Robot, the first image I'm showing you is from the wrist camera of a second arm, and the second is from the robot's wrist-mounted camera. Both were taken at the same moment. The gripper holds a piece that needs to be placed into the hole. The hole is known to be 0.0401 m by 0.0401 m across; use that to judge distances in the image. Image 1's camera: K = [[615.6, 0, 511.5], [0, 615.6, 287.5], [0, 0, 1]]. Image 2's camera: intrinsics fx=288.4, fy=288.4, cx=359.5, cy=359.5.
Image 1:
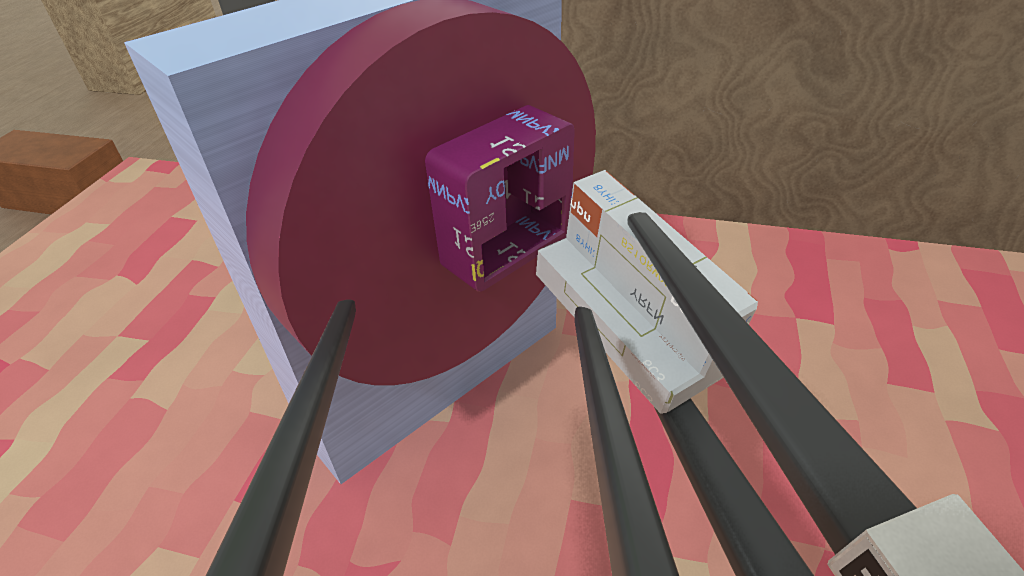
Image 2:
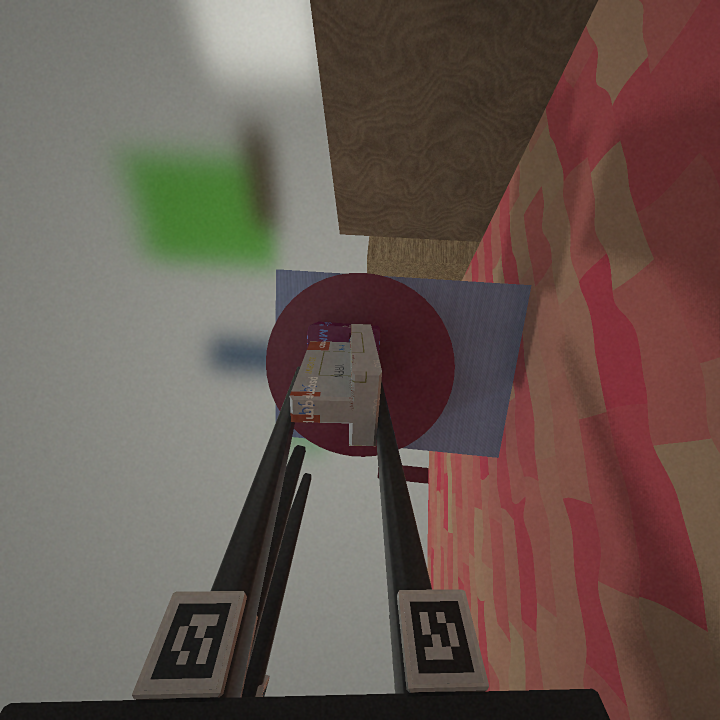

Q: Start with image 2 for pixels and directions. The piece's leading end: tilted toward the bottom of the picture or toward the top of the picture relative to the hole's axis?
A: up

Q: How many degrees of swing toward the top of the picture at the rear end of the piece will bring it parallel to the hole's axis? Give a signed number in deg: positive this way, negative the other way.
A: 11

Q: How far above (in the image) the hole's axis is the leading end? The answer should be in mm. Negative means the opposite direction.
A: 11

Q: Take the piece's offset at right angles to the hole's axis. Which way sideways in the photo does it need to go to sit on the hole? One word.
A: left

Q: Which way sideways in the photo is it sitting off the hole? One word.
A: right

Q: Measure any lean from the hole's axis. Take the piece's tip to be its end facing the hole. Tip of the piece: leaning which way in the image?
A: Left

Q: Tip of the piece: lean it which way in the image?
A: Right
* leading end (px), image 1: (580, 216)
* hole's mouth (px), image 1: (525, 210)
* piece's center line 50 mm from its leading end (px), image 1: (679, 311)
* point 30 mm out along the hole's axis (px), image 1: (588, 247)
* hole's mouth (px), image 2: (342, 362)
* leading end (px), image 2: (340, 351)
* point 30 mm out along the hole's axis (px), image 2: (335, 373)
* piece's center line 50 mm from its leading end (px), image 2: (336, 389)
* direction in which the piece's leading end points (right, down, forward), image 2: [-0.03, -0.39, 0.92]
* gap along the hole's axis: 16 mm
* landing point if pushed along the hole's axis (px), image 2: (343, 346)
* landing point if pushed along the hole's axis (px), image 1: (547, 198)

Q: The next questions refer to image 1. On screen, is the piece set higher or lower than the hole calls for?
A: higher

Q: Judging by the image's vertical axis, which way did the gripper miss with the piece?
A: Up
